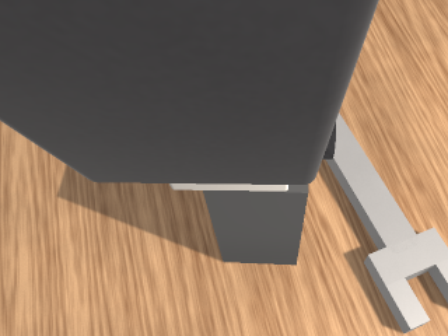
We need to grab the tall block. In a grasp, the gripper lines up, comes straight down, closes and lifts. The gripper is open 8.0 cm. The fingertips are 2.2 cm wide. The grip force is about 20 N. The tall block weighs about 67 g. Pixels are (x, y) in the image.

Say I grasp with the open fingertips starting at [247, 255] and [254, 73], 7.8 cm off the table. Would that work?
No.
